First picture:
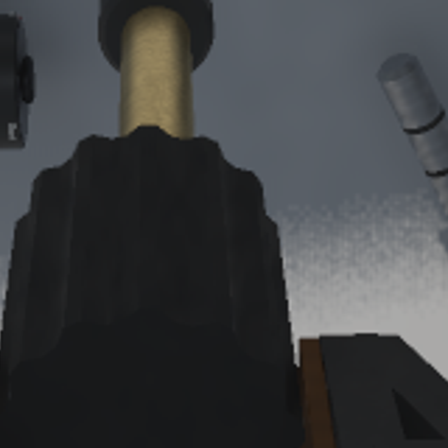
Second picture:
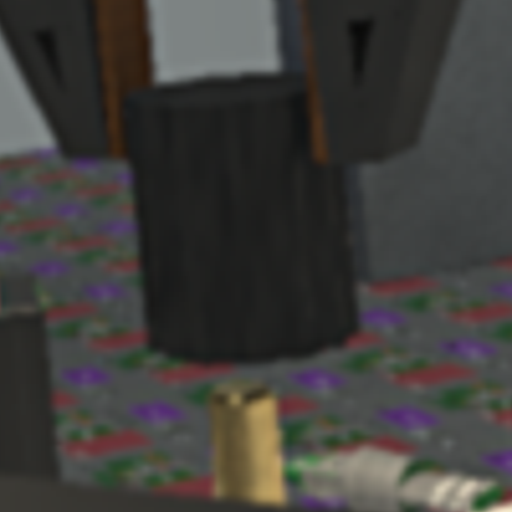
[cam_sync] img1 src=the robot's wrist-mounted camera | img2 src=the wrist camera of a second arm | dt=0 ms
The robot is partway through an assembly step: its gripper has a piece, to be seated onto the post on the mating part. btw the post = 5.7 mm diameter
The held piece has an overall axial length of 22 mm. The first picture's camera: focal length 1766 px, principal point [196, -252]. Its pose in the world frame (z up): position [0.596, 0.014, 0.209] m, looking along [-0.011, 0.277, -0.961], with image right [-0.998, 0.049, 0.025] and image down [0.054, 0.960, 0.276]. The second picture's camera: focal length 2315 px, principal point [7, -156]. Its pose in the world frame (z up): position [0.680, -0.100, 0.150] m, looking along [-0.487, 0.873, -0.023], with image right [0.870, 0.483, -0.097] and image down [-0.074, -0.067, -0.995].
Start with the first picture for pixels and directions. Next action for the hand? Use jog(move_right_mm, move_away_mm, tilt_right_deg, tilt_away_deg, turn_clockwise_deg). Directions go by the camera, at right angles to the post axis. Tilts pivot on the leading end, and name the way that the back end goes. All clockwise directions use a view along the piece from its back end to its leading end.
jog(0.8, -2.0, 0, 0, 0)
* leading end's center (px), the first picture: [146, 244]
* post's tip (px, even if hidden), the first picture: [157, 190]
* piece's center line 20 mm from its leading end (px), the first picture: [145, 431]
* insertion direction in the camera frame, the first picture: [-0.03, -0.28, 0.96]
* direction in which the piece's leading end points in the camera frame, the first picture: [-0.03, -0.27, 0.96]
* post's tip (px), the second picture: [239, 387]
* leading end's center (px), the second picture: [253, 338]
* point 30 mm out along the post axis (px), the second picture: [205, 34]
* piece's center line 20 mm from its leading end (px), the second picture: [230, 105]
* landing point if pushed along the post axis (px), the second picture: [257, 381]
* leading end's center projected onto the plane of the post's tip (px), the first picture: [146, 215]
